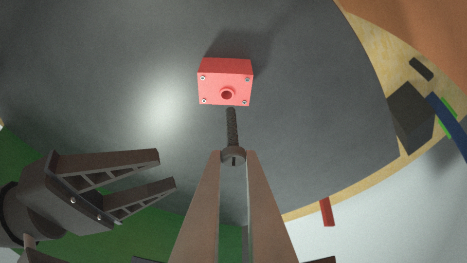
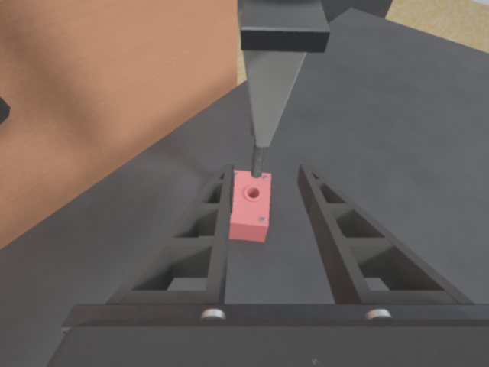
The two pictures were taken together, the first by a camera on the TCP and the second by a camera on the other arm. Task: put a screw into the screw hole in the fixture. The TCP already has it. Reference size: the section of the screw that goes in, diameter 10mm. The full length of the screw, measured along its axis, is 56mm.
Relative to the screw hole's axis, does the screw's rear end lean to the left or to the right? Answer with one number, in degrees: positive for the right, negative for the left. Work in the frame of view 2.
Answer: 1.6
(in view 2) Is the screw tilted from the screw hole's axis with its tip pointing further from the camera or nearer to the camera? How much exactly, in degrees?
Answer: nearer, 3.6°
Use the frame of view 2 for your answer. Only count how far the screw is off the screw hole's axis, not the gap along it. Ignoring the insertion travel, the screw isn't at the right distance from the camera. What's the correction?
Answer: Bring it closer to the camera.
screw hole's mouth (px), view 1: [226, 95]
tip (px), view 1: [230, 110]
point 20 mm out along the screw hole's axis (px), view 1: [226, 107]
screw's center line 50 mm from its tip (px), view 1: [233, 154]
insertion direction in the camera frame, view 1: [0.00, -0.74, 0.68]
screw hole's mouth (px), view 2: [253, 192]
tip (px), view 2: [256, 174]
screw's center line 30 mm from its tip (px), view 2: [260, 148]
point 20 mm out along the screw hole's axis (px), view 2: [254, 180]
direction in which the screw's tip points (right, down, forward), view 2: [-0.06, 0.61, 0.79]
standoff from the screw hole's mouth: 24 mm
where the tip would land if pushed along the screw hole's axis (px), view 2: [254, 188]
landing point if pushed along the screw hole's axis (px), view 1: [230, 95]
